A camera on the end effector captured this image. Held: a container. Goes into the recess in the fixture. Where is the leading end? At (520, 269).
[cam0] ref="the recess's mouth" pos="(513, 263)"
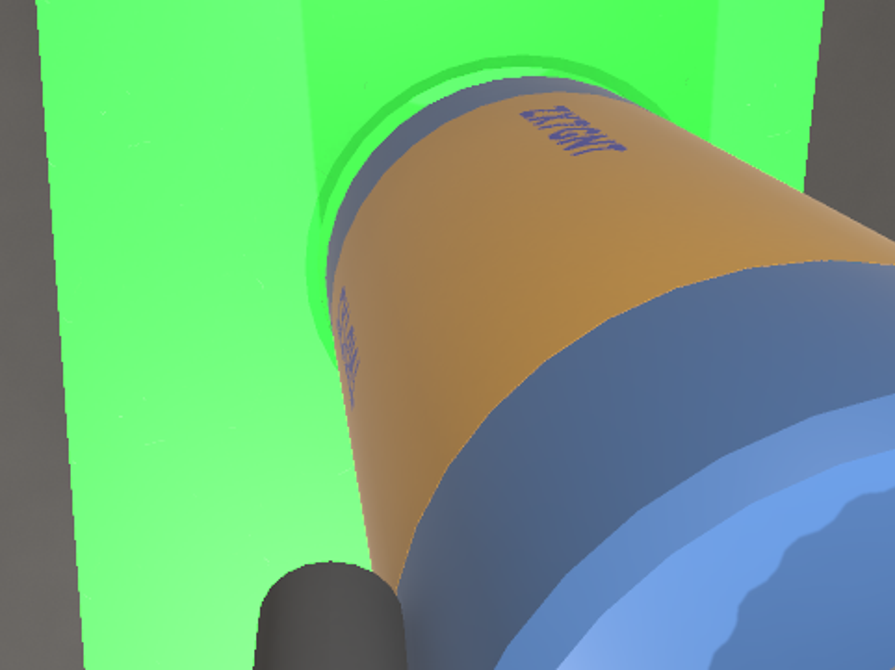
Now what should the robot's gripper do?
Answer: It's lined up and straight, so slide it straight in.
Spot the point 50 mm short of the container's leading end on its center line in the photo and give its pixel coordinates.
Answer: (615, 402)
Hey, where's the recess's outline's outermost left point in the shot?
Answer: (318, 267)
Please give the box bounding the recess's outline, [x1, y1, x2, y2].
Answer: [319, 69, 704, 440]
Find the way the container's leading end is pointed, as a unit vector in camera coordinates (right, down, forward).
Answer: [-0.07, -0.27, 0.96]
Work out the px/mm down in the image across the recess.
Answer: 5.9
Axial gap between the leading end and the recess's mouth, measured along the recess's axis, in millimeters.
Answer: 4.4 mm
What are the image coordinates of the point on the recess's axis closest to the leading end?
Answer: (519, 271)
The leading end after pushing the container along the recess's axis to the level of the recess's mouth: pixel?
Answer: (514, 260)
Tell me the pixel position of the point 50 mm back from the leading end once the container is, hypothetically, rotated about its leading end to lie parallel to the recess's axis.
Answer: (615, 402)
